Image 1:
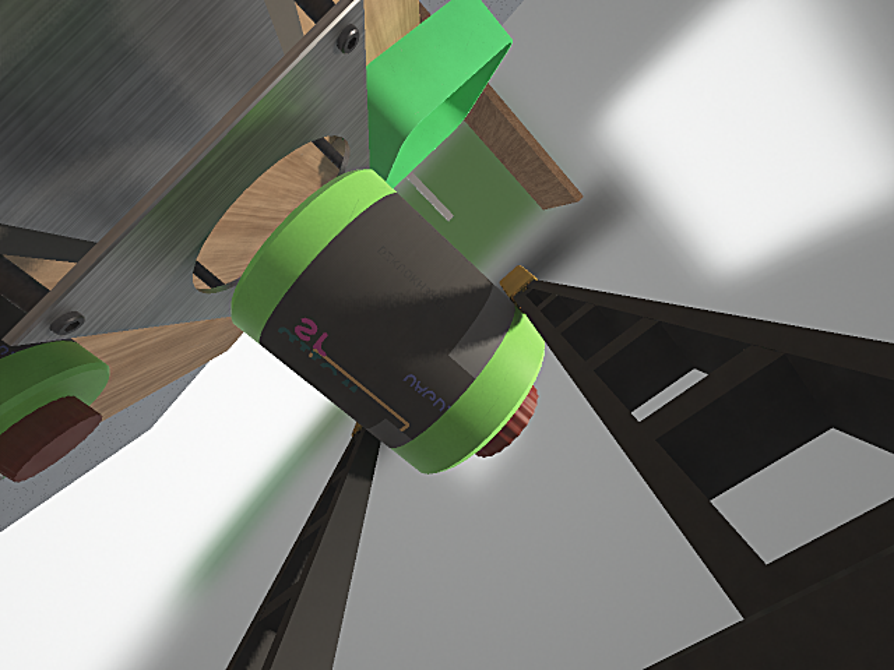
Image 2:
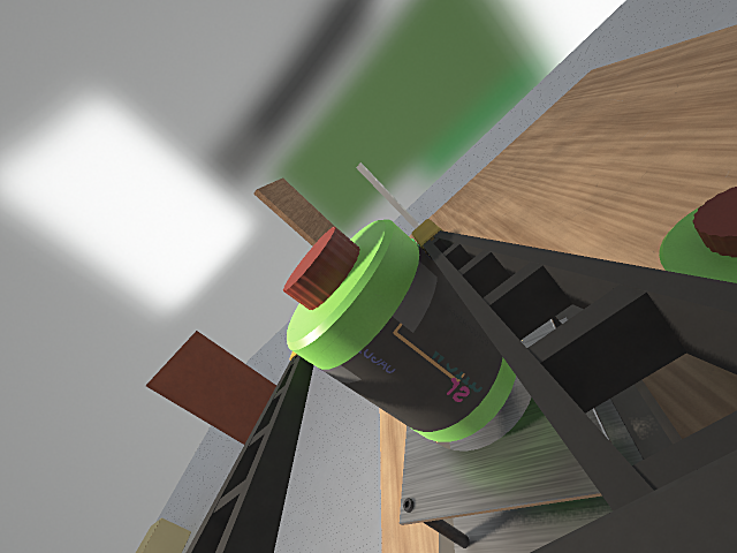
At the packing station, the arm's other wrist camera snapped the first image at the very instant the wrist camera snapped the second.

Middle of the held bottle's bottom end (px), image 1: (305, 247)
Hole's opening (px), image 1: (279, 219)
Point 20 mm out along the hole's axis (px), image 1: (330, 266)
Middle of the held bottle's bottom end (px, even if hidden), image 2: (456, 374)
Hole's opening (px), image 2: (470, 383)
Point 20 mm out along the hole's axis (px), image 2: (443, 359)
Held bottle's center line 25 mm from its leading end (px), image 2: (419, 344)
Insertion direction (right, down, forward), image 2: [0.71, 0.64, 0.28]
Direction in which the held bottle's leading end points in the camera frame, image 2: [0.74, 0.60, 0.30]
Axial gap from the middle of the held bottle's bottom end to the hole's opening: 11 mm
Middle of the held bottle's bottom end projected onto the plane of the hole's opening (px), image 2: (471, 387)
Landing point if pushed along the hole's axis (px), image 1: (275, 219)
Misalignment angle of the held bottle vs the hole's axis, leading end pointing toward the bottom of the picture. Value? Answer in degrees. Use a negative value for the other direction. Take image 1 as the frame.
1
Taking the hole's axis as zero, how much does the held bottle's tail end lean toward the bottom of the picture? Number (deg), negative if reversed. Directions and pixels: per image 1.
-1
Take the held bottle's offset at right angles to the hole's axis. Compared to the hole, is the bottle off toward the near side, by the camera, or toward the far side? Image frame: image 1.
Toward the near side, 3 mm.
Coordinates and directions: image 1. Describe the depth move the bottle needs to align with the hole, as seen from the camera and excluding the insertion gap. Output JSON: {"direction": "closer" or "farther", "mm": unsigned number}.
{"direction": "farther", "mm": 3}
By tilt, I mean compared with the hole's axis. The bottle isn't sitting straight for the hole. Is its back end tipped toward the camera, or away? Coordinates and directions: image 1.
Toward
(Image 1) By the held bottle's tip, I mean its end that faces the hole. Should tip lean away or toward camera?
toward
